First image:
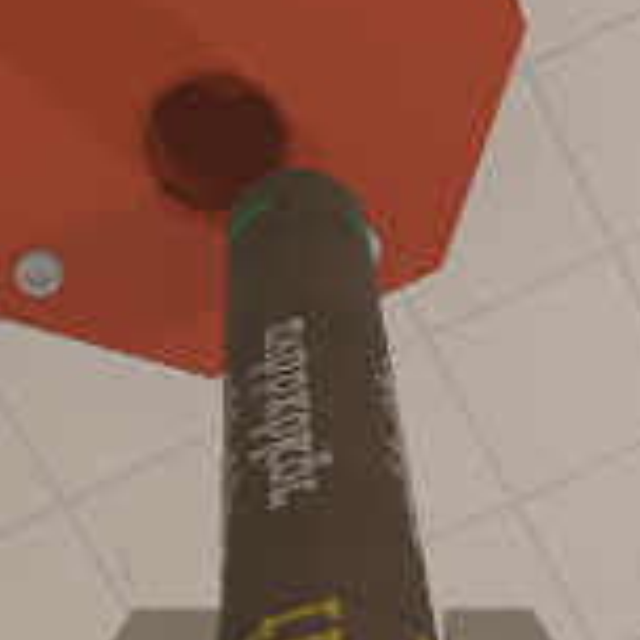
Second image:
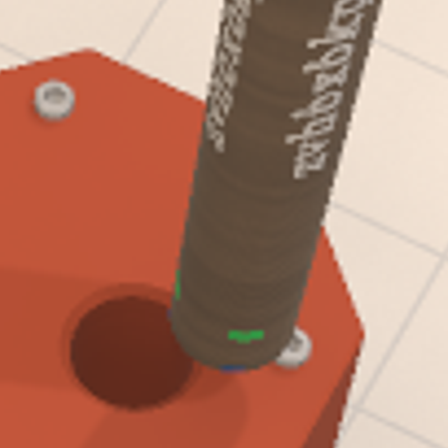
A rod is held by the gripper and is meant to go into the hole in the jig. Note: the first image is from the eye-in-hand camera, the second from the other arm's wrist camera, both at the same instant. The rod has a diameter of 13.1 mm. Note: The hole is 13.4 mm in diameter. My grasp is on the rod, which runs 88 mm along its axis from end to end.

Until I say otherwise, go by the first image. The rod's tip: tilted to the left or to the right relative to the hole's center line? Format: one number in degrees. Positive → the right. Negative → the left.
-2
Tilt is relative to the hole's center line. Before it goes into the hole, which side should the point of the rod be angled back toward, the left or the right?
It should be angled back toward the right.
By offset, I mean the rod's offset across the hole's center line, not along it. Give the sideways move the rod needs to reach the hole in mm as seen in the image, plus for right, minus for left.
-8.5 mm
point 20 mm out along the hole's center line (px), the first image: (199, 222)
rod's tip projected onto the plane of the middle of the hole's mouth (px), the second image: (226, 351)
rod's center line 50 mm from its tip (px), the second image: (297, 25)
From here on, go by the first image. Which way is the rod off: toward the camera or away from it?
Away from the camera, 5.0 mm.
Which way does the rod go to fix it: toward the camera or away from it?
Toward the camera, 5.0 mm.
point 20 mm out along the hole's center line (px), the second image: (142, 251)
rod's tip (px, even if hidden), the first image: (296, 233)
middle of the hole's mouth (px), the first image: (212, 149)
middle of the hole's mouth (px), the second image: (133, 347)
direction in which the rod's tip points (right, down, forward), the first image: [-0.04, -0.32, 0.95]
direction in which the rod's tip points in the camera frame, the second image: [-0.04, 0.35, 0.93]
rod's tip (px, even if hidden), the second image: (231, 320)
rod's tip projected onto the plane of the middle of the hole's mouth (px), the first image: (297, 209)
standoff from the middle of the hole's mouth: 6.7 mm
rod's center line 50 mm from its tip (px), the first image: (315, 479)
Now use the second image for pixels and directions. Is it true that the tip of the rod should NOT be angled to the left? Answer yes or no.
yes
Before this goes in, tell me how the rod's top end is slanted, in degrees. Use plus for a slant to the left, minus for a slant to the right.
-2°
